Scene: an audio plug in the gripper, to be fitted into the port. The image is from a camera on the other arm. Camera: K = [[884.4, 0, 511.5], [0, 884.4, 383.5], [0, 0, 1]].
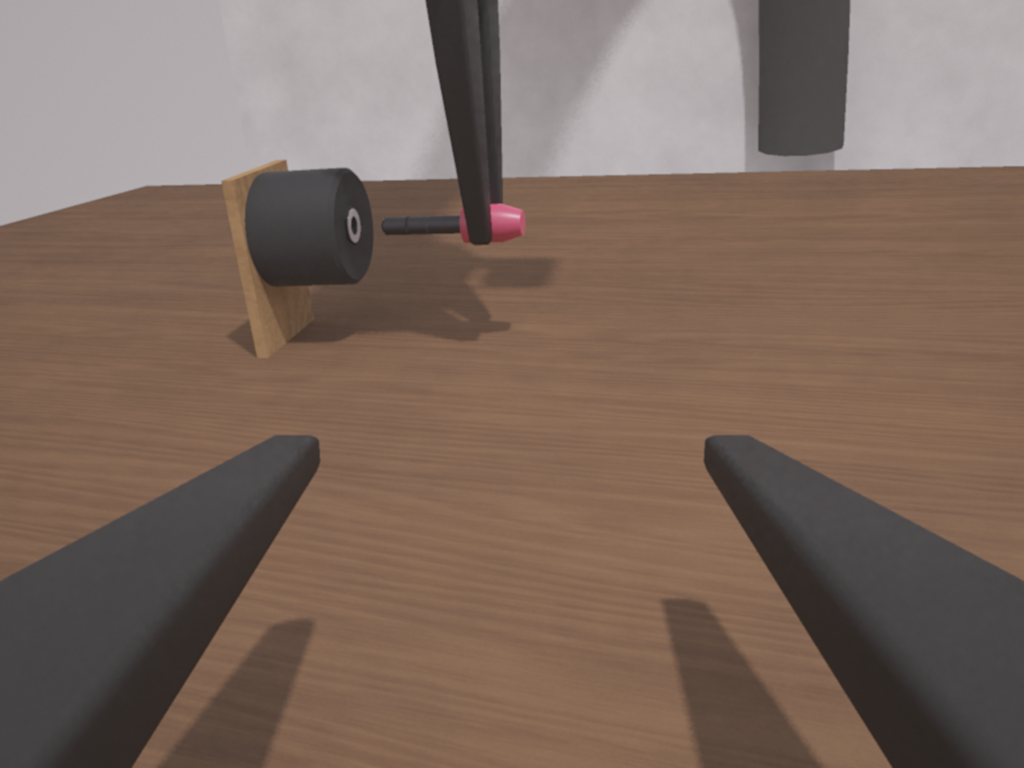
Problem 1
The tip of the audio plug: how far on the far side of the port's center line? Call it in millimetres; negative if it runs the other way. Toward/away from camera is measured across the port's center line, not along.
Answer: -3.2

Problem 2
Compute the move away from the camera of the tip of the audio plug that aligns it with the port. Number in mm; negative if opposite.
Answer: 3.2

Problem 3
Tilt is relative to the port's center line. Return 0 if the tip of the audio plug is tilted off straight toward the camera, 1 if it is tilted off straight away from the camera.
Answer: 1

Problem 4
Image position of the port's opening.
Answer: (354, 225)

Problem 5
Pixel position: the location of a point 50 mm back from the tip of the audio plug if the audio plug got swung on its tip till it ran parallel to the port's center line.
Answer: (522, 220)

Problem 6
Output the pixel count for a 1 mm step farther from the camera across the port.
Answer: 1.0

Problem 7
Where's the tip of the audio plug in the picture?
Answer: (383, 226)

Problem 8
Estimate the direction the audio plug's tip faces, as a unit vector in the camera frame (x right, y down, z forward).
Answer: [-0.97, -0.02, 0.23]

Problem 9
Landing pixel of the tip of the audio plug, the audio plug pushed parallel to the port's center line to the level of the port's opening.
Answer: (351, 227)

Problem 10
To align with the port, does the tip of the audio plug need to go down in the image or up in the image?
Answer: up

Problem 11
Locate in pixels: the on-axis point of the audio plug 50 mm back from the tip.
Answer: (521, 222)

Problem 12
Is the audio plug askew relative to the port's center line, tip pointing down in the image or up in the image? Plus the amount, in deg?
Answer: up, 1 deg

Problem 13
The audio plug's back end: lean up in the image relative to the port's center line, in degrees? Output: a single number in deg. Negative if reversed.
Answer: -1

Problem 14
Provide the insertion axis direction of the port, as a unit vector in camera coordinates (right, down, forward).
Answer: [-0.98, 0.01, 0.20]

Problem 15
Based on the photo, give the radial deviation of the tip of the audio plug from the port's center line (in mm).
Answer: 3.3 mm
